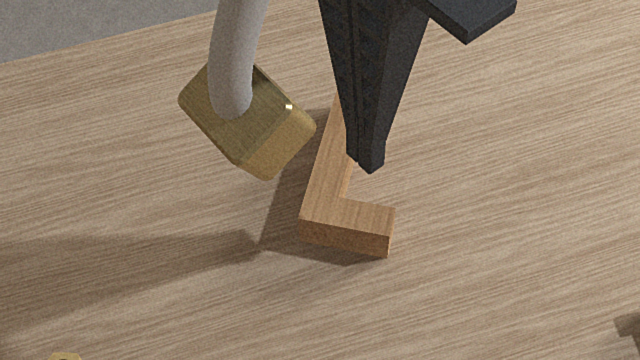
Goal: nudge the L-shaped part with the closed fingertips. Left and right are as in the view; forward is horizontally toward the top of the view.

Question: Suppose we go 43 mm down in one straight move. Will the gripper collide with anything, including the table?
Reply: Yes
